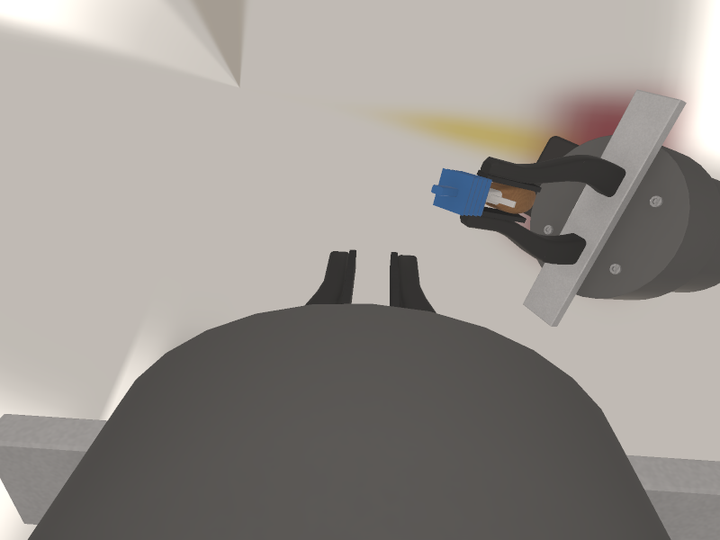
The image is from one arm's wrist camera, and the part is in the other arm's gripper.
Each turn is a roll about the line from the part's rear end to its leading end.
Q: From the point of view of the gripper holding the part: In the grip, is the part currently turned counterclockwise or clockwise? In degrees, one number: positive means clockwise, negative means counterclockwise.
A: 8
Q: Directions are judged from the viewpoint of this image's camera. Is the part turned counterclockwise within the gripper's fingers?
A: Yes
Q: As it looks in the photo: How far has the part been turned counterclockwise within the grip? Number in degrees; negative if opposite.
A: 8
